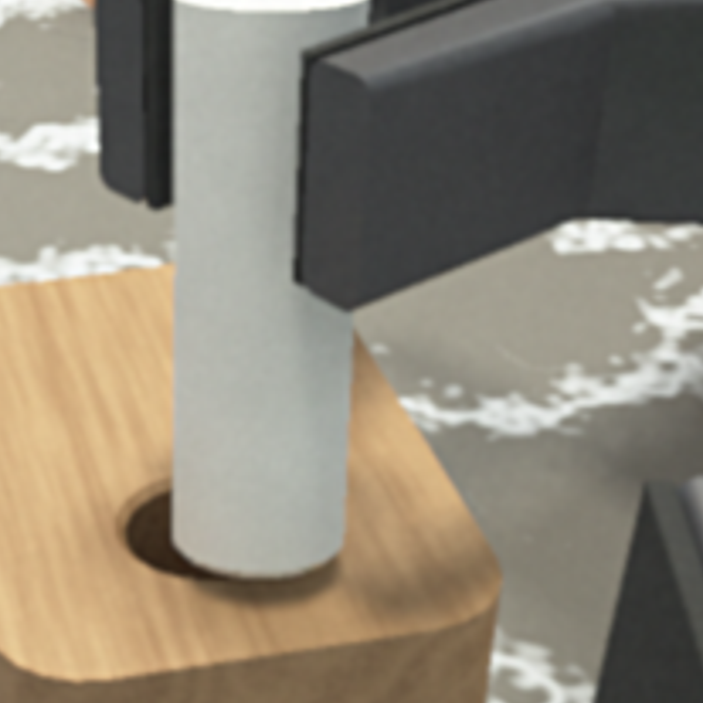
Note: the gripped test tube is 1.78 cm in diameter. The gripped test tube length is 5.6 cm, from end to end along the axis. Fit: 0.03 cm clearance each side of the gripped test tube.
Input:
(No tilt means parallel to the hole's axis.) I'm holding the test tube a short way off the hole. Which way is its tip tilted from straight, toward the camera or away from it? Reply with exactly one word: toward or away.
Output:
toward

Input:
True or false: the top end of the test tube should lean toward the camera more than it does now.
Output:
True

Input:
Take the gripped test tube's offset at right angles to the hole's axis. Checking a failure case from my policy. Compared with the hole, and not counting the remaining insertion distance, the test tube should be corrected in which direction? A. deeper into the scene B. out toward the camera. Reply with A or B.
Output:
A
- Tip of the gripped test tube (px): (257, 545)
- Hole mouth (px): (209, 524)
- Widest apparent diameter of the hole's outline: 170 px
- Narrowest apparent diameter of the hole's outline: 97 px
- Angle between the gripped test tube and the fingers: 82 degrees
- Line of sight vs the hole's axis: 55 degrees
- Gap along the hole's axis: 1.7 mm
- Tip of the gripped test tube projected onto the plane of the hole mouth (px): (257, 558)
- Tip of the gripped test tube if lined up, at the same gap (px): (209, 511)
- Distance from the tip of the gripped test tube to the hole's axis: 8.0 mm
